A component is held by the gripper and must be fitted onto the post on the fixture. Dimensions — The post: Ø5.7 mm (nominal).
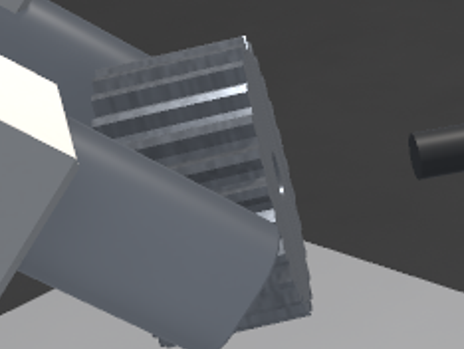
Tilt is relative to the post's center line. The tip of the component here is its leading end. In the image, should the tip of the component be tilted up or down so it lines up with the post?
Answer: down
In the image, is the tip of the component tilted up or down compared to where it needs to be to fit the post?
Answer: up
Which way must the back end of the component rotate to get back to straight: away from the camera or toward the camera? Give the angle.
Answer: Toward the camera, 13°
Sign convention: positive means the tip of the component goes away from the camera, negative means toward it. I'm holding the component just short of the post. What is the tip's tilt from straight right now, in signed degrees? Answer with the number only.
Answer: -13
